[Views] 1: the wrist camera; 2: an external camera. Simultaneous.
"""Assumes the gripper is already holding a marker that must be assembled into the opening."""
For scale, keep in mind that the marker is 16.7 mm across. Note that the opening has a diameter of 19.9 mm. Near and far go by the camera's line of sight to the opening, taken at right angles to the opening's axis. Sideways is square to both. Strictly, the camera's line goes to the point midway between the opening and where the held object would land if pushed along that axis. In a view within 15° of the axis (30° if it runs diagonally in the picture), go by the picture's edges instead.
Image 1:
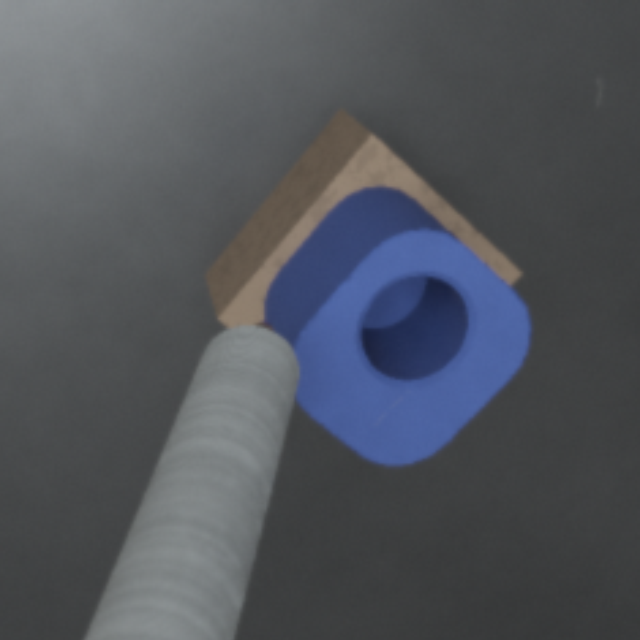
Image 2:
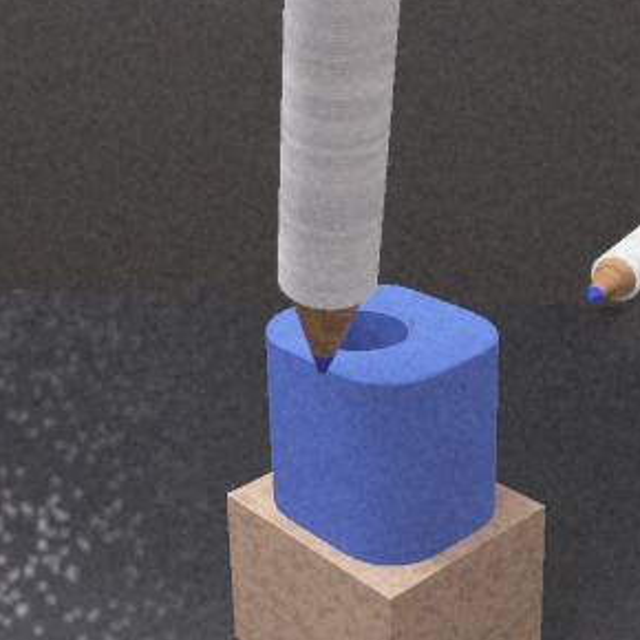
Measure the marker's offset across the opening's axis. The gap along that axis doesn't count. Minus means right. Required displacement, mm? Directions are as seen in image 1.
-22 mm
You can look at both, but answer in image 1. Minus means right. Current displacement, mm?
22 mm
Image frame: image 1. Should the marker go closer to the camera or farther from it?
Farther
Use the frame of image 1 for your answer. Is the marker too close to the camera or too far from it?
Too close
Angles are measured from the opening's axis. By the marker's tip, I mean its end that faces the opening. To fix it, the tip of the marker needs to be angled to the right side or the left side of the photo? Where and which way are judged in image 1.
It needs to be angled to the left side.
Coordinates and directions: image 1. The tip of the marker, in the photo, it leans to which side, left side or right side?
right
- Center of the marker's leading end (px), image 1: (265, 324)
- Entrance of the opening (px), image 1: (416, 331)
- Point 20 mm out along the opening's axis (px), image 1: (442, 366)
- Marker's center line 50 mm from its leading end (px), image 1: (221, 456)
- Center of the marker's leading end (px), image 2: (322, 370)
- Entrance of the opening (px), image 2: (357, 325)
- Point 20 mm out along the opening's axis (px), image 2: (355, 232)
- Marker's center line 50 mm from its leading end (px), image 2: (335, 129)
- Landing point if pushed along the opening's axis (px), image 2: (323, 393)
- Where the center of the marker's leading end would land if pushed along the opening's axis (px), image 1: (262, 317)
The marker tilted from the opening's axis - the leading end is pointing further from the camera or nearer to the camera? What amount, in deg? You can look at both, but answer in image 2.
Further, 14°
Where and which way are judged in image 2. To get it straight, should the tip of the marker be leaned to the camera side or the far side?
Lean it 14° to the camera side.
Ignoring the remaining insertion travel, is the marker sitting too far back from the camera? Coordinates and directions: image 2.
No.
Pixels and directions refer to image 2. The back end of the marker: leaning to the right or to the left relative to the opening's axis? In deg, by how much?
Right, 4°
